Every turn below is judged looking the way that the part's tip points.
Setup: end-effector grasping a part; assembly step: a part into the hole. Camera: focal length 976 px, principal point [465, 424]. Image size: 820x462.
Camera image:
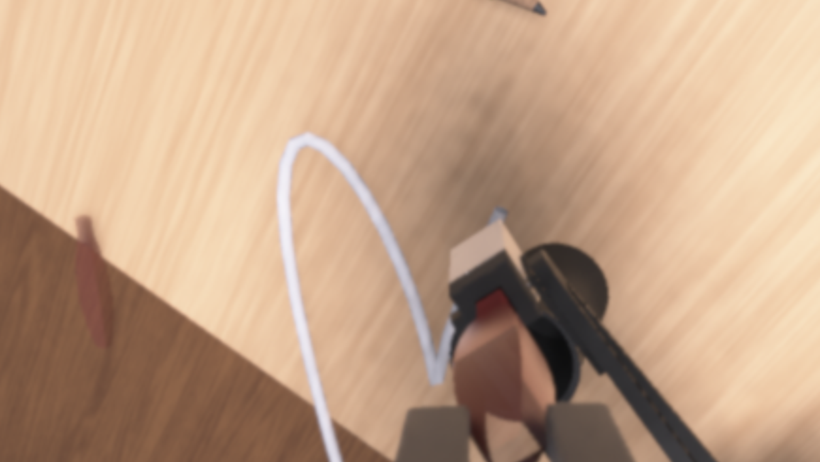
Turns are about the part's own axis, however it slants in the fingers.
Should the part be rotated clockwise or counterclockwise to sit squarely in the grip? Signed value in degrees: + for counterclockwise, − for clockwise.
-31.3
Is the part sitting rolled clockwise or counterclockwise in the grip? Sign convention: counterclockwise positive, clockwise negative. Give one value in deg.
+31.3
